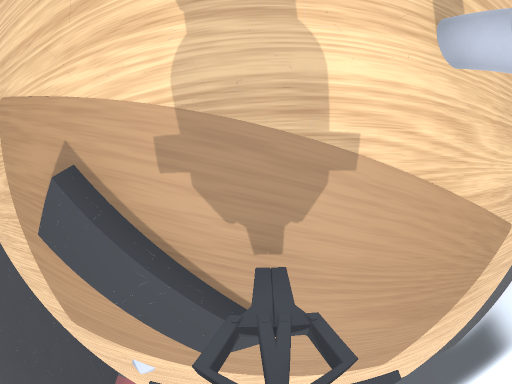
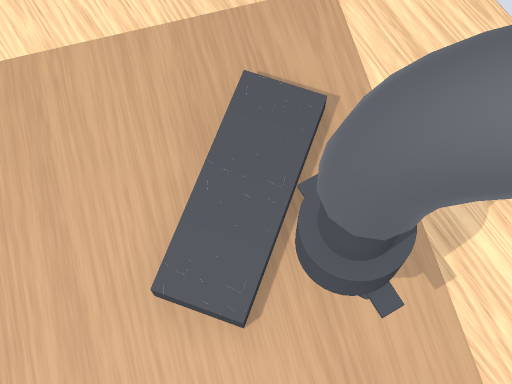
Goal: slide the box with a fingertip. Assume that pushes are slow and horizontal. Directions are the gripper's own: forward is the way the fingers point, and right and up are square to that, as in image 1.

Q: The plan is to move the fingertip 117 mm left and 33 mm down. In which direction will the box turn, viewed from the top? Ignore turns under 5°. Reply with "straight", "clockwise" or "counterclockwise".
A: straight

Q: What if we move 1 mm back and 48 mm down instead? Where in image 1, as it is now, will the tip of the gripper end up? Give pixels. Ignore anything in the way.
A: (268, 312)

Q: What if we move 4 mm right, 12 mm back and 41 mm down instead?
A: (274, 319)
